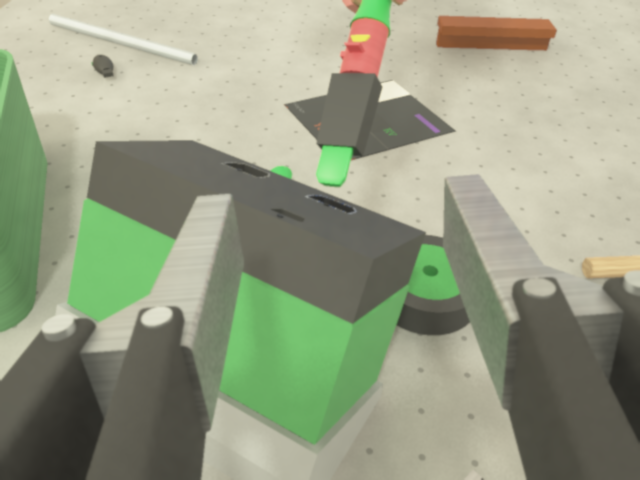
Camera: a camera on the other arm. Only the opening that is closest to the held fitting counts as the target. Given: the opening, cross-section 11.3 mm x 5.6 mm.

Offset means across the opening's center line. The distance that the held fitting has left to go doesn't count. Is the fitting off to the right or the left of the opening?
It's off to the right.
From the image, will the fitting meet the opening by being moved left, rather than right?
Yes
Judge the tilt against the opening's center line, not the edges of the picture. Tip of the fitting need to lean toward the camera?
No
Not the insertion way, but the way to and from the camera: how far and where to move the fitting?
2.7 mm closer to the camera
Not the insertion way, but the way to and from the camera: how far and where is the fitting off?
2.7 mm too far from the camera
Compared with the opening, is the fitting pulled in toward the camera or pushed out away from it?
Pushed out
